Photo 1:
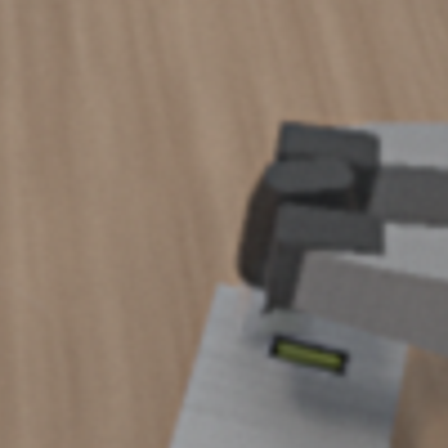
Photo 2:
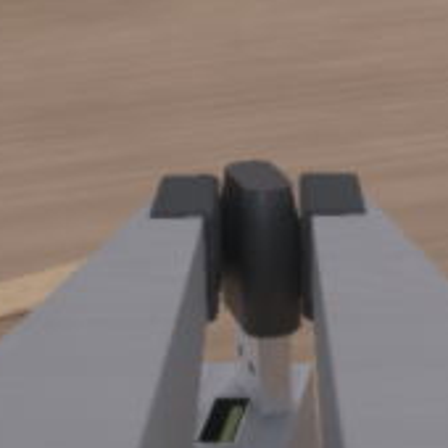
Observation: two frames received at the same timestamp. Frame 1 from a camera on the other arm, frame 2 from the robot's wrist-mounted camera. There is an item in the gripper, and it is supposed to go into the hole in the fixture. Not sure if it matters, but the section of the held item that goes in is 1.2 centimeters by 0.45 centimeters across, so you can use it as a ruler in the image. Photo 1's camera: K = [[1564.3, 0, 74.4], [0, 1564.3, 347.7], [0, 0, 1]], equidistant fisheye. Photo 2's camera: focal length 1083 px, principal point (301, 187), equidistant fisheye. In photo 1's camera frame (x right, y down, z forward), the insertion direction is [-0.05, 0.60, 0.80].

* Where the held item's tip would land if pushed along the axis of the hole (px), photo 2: (263, 396)
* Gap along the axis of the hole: 0.4 mm
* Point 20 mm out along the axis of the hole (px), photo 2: (207, 282)
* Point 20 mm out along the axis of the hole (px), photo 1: (332, 271)
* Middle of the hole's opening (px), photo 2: (224, 419)
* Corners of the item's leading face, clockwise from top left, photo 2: (235, 376), (266, 371), (292, 411), (260, 416)
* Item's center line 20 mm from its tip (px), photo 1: (295, 231)
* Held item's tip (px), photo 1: (273, 322)
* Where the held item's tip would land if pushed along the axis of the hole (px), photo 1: (272, 324)
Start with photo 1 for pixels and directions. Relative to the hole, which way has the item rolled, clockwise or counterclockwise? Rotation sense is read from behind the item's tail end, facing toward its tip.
Counterclockwise
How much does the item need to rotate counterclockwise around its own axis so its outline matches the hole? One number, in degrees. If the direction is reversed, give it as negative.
-27
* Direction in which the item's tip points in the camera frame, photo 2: [0.01, 0.95, 0.31]
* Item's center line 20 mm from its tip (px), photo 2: (259, 259)
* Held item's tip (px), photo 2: (263, 393)
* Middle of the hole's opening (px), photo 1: (308, 355)
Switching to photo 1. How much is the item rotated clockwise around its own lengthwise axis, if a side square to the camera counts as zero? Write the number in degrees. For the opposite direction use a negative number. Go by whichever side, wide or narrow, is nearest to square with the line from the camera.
-26
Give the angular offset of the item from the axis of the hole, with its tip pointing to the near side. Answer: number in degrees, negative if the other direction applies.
4
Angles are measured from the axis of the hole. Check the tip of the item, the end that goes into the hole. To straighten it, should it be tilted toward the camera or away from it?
Away from it
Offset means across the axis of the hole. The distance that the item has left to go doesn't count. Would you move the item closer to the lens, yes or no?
Yes
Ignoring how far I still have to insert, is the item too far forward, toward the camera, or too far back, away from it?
It's too far back.
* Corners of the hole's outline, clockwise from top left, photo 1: (272, 333), (350, 352), (345, 377), (266, 357)
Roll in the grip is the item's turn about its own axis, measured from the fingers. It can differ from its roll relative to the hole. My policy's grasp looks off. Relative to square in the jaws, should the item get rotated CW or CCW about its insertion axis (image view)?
CW
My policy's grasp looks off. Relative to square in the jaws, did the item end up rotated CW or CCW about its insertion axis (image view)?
CCW
